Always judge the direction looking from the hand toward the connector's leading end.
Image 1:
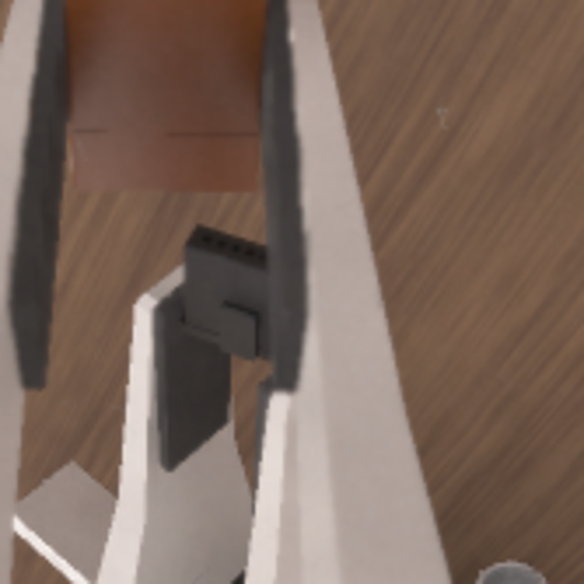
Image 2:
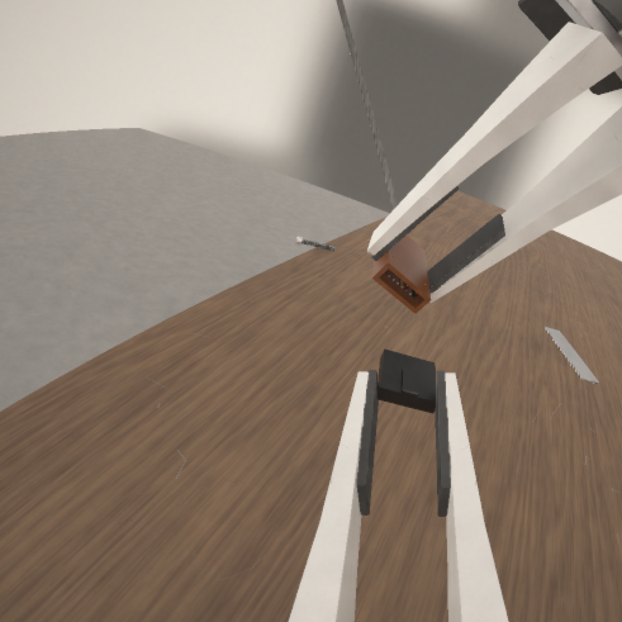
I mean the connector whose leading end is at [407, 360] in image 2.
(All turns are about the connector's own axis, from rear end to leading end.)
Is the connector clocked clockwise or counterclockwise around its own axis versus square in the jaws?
Clockwise
